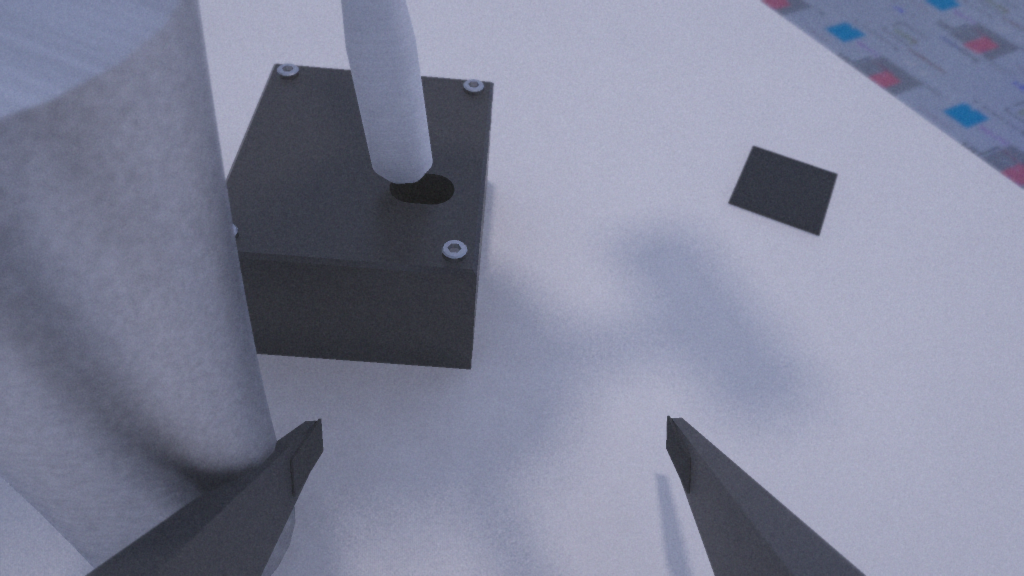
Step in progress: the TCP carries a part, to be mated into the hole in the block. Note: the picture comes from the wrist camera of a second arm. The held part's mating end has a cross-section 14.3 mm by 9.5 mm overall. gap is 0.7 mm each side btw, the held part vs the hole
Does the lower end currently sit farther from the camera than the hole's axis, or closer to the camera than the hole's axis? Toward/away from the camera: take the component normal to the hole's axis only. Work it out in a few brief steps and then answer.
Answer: Lower end at (404,174), hole at (422,188)
Gap along the axis ≈ 3.1 mm
Pushed straight in, it lands at (405,184)
Its miss has a component of 3.9 px farther from the camera
Scale that way ≈ 2.78 px/mm
Offset = 3.9 / 2.78 = 1.4 mm
Final answer: Farther
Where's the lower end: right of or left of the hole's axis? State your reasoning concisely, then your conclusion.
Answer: Lower end at (404,174), hole at (422,188)
Gap along the axis ≈ 3.1 mm
Pushed straight in, it lands at (405,184)
Its miss has a component of 16.9 px left
Scale that way ≈ 4.14 px/mm
Offset = 16.9 / 4.14 = 4.1 mm
Final answer: Left
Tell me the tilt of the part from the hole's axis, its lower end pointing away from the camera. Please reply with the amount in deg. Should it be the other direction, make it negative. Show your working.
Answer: If it were straight, the part would be seen about 49° from end-on
It's seen about 46° from end-on
Its rear end leans 49 - 46 = 3° closer to the camera, so its lower end points farther from the camera
Final answer: 3
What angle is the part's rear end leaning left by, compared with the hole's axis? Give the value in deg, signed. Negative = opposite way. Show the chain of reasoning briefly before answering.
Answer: Lower end at (404,174)
30 mm back along its center line: (386,72)
If it were straight, that would be at (400,67)
The difference has a component of 14.4 px left
At about 4.79 px/mm, that's 14.4 / 4.79 = 3.0 mm
Its rear end leans asin(3.0 / 30) = 6° that way, so its lower end points right
Final answer: 6
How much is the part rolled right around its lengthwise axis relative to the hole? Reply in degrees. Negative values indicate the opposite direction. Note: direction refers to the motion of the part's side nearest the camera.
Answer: 3
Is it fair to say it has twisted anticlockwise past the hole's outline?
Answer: Yes
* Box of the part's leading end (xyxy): [386, 166, 422, 183]
